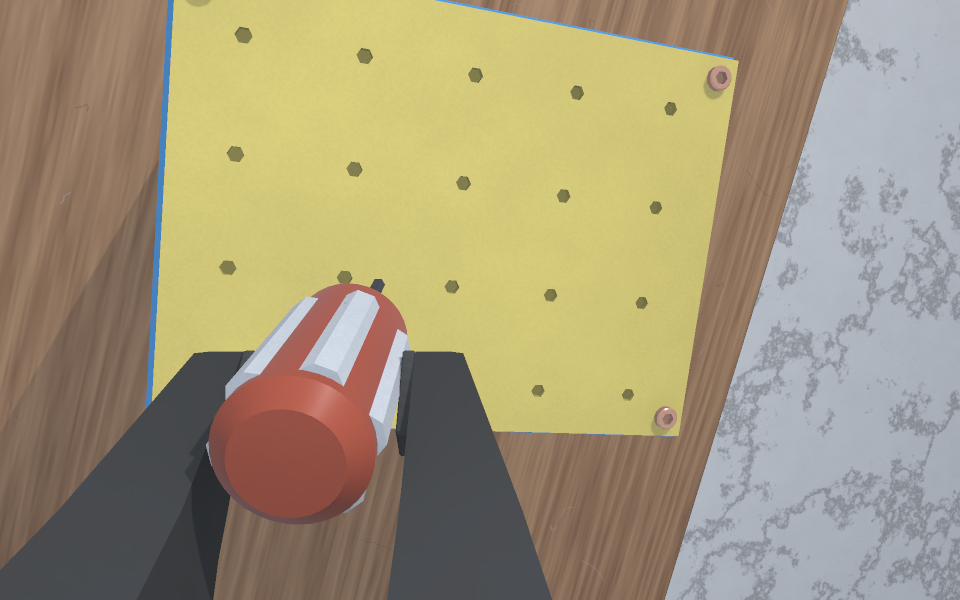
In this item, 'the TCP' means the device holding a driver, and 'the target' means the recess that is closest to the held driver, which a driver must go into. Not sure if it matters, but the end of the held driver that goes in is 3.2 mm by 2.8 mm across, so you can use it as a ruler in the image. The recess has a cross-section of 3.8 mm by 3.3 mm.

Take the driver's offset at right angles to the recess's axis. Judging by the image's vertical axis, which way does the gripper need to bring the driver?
Up
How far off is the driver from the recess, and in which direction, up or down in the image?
1.0 mm down
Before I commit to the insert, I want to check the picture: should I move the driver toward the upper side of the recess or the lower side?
Move it toward the upper side in the picture.
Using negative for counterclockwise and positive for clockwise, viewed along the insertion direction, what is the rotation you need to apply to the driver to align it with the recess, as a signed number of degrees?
+8°
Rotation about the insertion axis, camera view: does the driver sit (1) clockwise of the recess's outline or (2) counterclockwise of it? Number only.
2
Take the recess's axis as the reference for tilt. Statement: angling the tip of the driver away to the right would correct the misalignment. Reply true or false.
false
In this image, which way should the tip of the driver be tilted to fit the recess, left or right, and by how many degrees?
Left, 15 degrees
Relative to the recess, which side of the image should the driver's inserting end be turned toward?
Left
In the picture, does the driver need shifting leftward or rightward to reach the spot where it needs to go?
It needs shifting leftward.
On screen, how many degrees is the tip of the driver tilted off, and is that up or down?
7°, up
